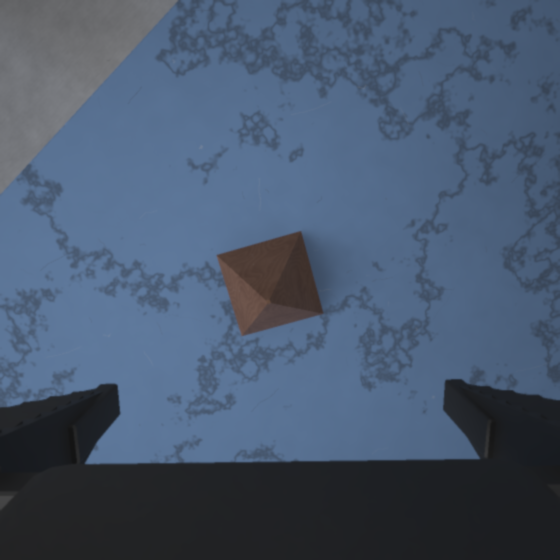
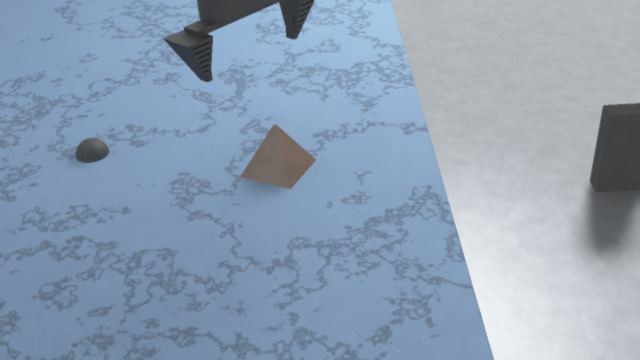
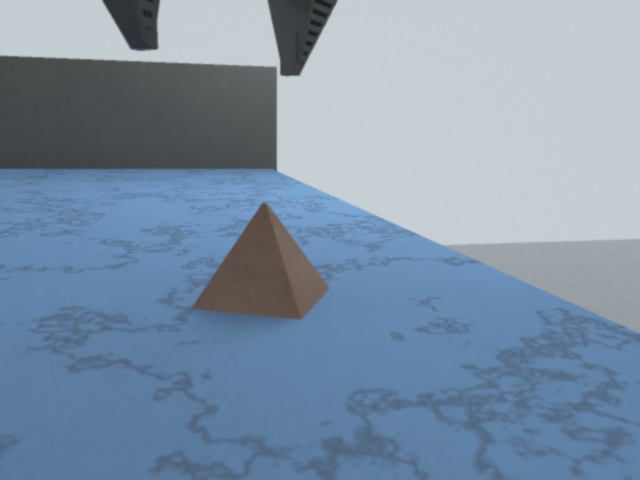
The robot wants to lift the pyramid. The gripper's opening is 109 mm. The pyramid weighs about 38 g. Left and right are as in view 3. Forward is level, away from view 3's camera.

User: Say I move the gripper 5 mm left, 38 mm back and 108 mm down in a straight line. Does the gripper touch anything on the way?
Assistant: Yes
